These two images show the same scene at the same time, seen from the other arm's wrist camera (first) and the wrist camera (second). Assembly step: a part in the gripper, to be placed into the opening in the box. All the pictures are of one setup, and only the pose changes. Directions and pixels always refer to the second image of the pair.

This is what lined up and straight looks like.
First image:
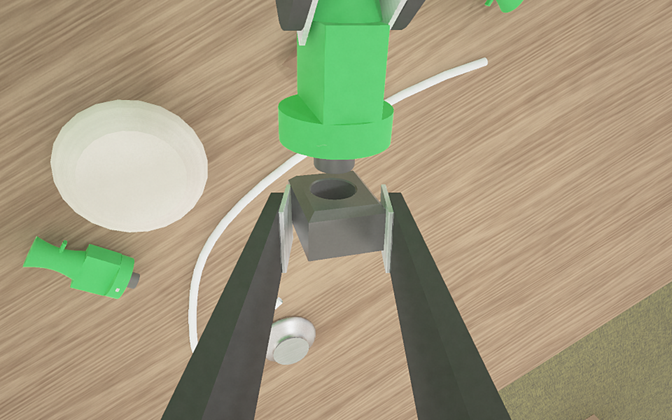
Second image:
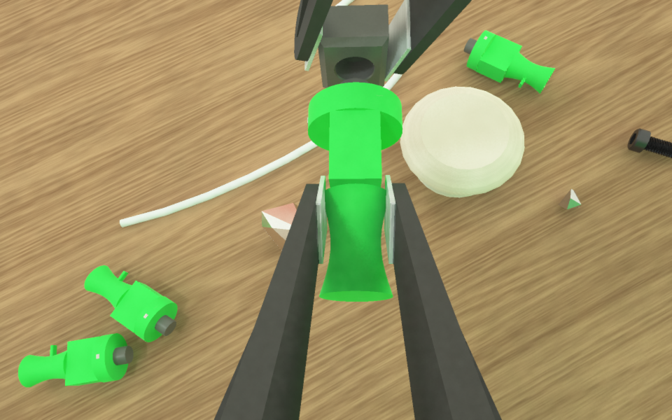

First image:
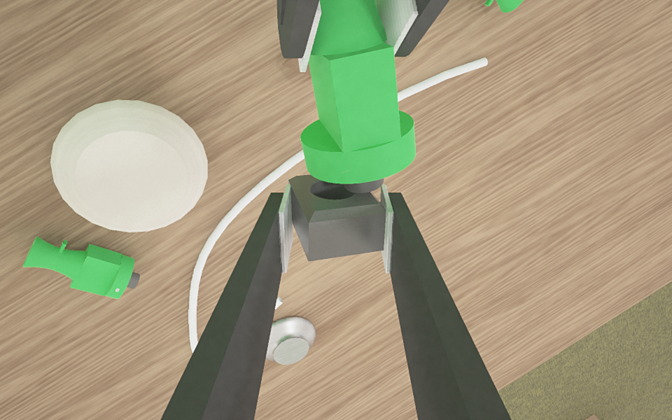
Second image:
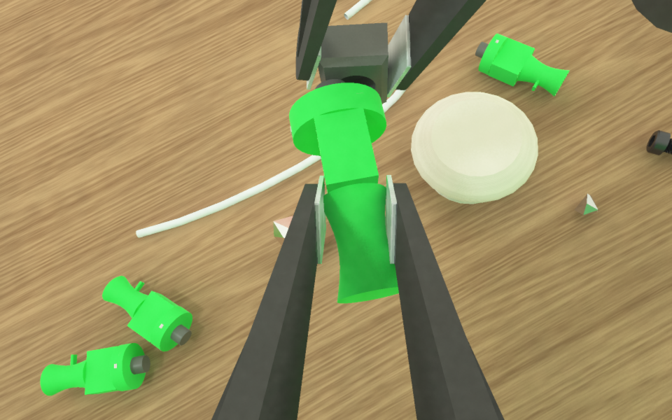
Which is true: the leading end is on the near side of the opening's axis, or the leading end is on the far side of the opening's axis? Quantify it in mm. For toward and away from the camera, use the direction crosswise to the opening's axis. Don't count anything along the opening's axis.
near side, 2.8 mm
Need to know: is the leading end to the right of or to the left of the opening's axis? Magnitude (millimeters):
left, 9.3 mm
